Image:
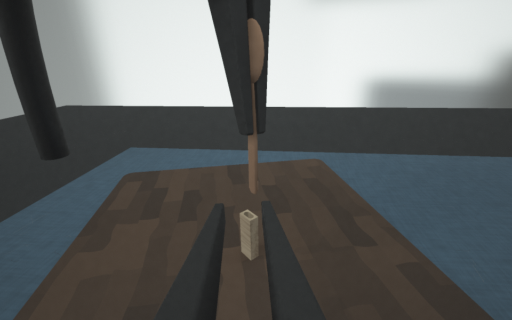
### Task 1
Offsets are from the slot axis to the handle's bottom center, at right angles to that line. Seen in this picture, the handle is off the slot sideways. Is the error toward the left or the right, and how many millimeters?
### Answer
Toward the right, 4.8 mm

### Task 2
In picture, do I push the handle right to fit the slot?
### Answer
No

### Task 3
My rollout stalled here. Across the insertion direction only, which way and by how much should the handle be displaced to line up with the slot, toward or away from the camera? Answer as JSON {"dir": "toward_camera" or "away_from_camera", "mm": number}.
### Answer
{"dir": "away_from_camera", "mm": 6.3}

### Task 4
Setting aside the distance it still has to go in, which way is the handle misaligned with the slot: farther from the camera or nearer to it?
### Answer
Nearer

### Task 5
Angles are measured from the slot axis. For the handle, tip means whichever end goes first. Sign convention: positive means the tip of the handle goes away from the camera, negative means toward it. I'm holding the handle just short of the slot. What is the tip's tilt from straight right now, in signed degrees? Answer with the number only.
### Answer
-2
